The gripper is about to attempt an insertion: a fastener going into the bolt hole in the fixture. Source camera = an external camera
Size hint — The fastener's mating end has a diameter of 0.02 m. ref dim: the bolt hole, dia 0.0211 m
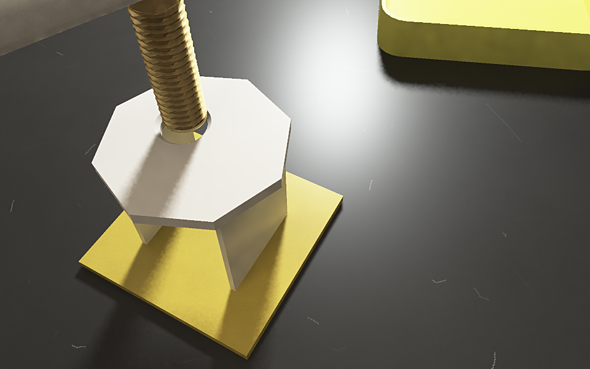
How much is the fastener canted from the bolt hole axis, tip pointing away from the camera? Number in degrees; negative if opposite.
0
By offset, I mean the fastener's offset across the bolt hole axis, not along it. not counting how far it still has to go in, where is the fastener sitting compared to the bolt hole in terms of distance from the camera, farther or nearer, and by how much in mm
farther, 1.1 mm
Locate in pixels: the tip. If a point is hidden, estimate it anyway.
(185, 117)
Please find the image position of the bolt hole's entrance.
(183, 122)
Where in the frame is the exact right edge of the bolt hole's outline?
(206, 117)
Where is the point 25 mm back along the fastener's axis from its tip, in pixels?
(173, 73)
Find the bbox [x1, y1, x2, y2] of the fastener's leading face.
[164, 102, 205, 132]
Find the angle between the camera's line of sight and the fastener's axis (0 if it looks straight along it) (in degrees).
45
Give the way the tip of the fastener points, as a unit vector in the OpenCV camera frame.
[0.01, 0.59, 0.80]
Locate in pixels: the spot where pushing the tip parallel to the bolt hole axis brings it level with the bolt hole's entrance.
(185, 120)
